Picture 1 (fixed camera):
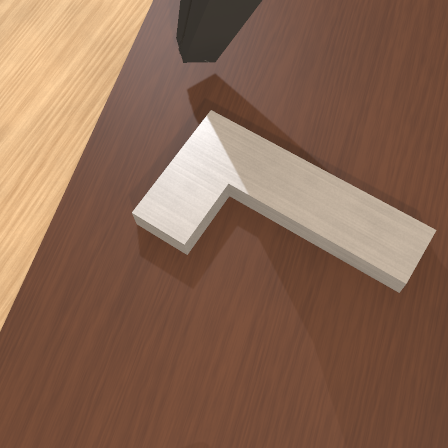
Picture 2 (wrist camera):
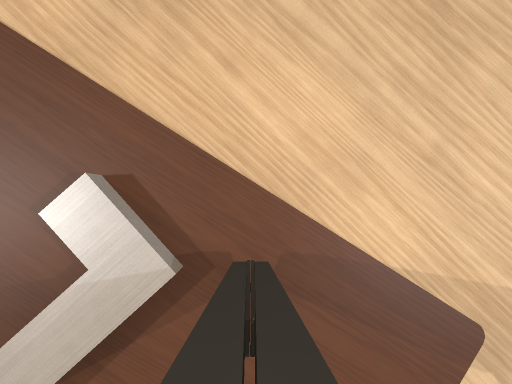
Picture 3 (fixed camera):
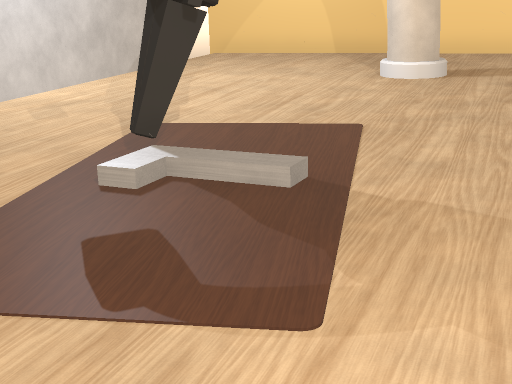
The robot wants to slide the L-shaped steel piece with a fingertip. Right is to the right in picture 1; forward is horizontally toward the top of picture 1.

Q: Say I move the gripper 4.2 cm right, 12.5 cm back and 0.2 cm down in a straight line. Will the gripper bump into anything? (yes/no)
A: yes
